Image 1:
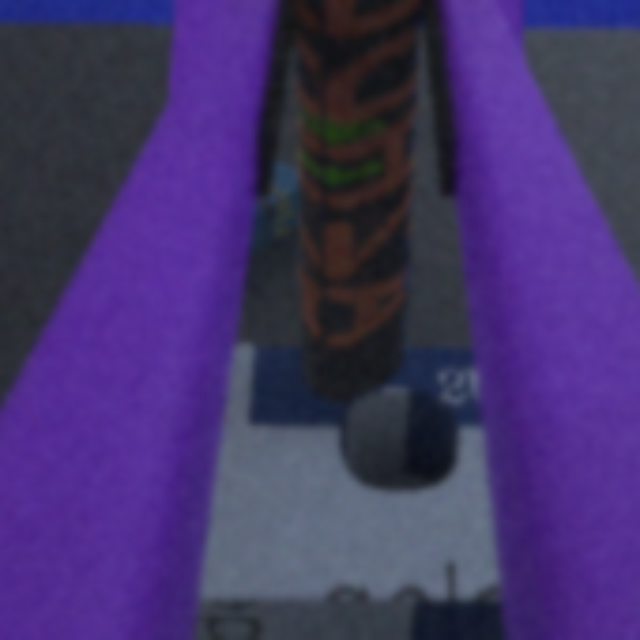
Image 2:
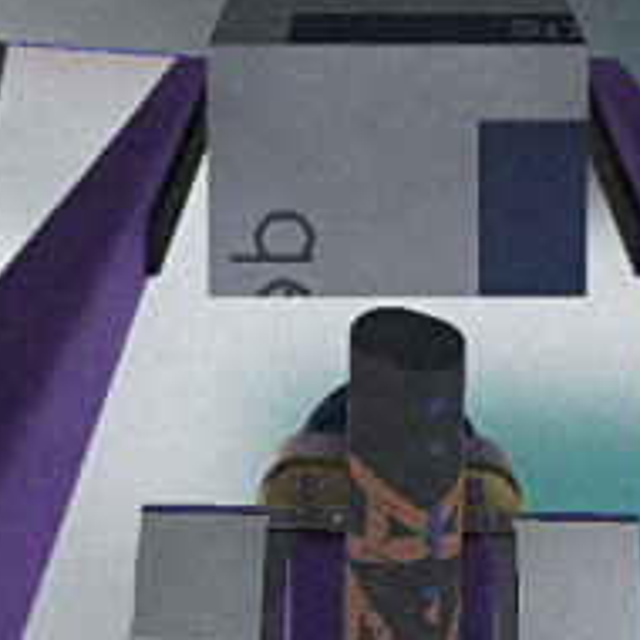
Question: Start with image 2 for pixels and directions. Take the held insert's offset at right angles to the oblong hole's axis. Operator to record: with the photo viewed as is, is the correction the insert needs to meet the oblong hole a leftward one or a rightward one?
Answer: Rightward

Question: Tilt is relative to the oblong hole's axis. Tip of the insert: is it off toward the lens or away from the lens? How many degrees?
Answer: Toward the lens, 2.4°

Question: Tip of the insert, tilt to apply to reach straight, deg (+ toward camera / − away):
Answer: -2.4°

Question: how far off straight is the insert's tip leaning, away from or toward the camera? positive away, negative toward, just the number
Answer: -2.4°

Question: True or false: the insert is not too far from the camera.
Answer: True

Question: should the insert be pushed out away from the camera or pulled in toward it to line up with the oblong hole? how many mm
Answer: pushed out away from the camera, 5.5 mm
